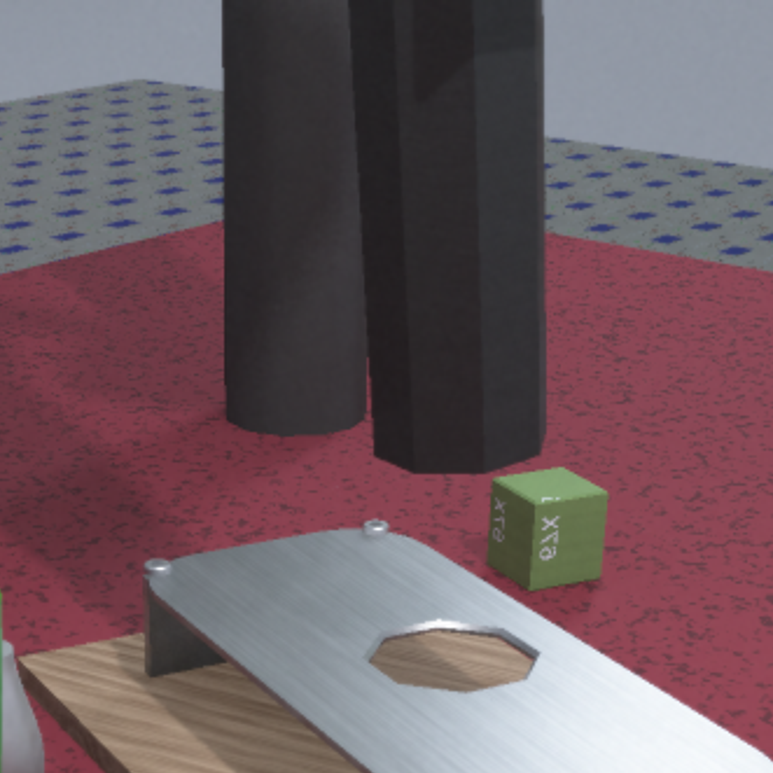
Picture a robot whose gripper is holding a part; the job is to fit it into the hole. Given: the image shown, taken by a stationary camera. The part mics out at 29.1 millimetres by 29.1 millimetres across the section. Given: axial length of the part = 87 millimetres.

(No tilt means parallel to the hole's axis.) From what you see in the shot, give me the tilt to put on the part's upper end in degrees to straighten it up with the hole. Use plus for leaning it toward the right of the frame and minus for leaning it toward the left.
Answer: 5°

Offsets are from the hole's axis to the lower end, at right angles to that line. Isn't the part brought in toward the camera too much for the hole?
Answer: Yes

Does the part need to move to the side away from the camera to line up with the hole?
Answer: Yes

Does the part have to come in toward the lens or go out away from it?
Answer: out

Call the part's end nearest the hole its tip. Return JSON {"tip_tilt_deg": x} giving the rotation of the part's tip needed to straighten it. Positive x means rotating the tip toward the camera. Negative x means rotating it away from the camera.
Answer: {"tip_tilt_deg": 3}

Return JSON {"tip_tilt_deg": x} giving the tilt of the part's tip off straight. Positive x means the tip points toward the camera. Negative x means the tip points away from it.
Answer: {"tip_tilt_deg": -3}
